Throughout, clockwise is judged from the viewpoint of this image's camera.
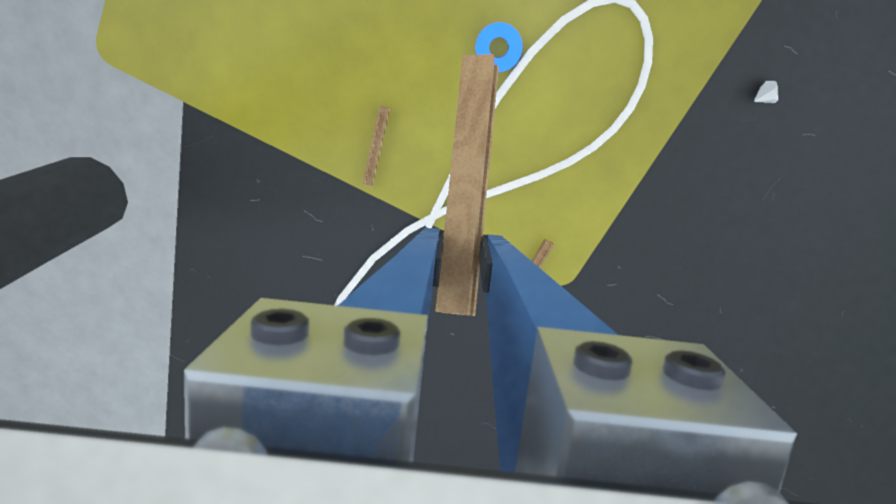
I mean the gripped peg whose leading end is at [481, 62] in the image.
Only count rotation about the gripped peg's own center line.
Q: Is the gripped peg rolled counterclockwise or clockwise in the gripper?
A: Counterclockwise
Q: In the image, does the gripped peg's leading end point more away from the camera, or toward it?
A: Away
